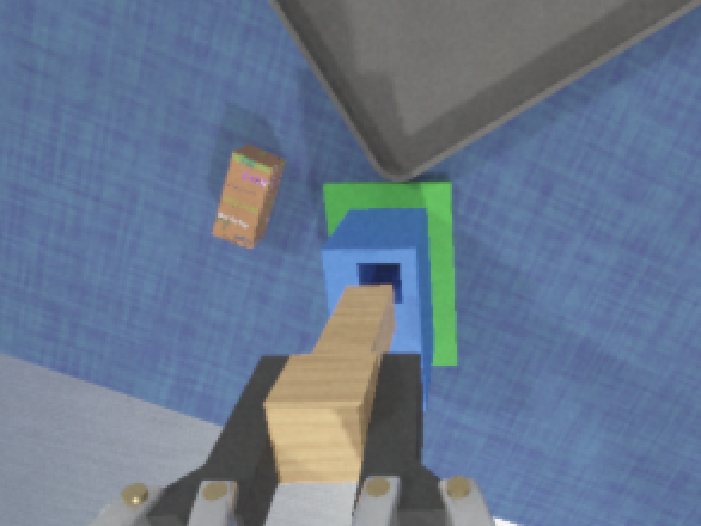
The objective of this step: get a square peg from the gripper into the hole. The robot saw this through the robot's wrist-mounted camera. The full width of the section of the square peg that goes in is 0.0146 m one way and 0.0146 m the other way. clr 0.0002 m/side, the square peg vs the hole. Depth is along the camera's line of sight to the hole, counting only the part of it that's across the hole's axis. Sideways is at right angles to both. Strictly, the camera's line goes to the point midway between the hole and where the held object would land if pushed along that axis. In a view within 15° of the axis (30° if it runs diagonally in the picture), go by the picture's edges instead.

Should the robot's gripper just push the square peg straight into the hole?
Yes. It's lined up and straight, so push it straight in.
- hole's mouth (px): (380,283)
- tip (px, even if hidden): (371,305)
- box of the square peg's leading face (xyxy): [350, 286, 392, 324]
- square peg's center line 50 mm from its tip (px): (345,375)
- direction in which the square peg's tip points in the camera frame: [-0.02, -0.45, 0.89]
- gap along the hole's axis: 21.6 mm
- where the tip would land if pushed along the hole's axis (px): (380,283)
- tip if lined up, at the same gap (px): (371,305)
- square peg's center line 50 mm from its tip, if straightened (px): (345,375)
